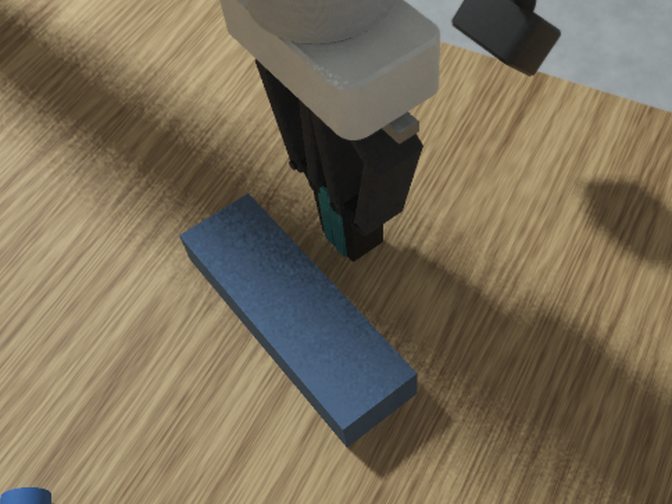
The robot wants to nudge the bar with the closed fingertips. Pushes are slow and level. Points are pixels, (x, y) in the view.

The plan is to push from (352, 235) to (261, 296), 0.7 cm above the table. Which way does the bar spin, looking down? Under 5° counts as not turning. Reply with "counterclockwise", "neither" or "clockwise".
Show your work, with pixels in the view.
In the view, it goes mostly left.
The center of mass is at (294, 311).
The push's line passes above the center of mass.
Pushing left, above the center of mass, turns it counterclockwise.
Answer: counterclockwise
